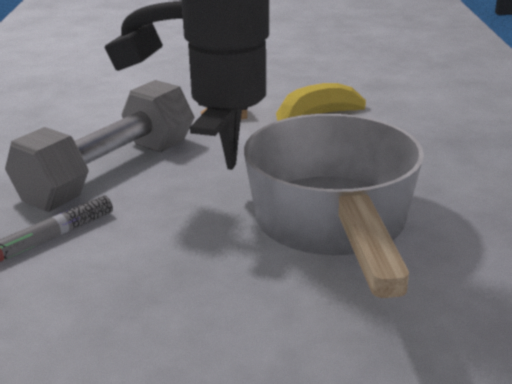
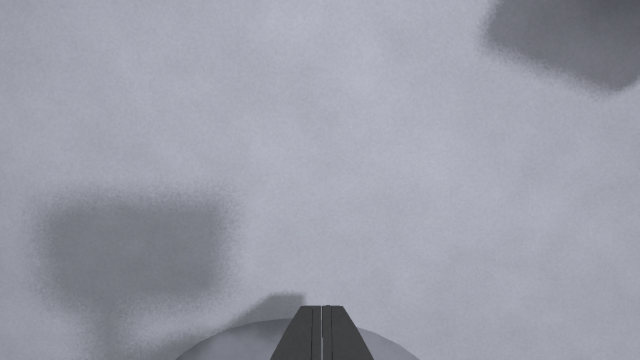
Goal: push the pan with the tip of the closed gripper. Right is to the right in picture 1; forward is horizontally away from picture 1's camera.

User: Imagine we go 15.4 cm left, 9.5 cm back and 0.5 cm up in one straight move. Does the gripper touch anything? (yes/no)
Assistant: no
